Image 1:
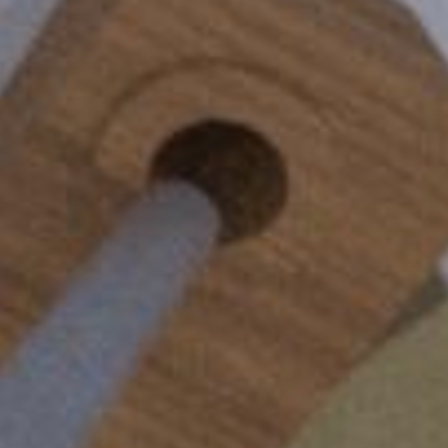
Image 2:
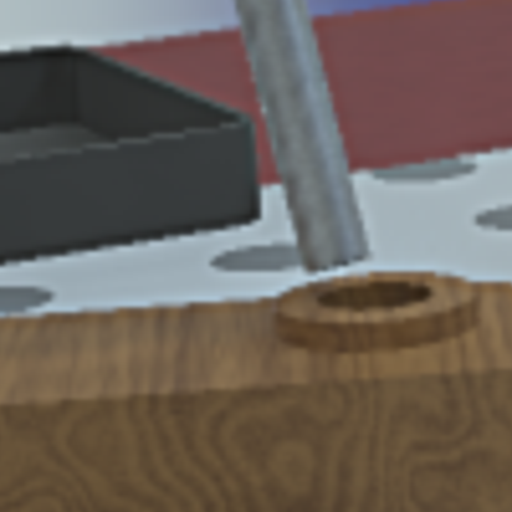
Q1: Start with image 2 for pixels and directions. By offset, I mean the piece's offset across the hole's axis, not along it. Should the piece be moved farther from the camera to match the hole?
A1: No
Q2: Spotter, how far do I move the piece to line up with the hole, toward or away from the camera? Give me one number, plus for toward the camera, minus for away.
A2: +2.2 mm
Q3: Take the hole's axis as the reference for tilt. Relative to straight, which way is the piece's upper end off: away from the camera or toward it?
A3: Its upper end is off away from the camera.
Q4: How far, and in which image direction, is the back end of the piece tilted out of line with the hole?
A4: 10° to the left
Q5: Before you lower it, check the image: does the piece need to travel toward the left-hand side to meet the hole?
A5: No
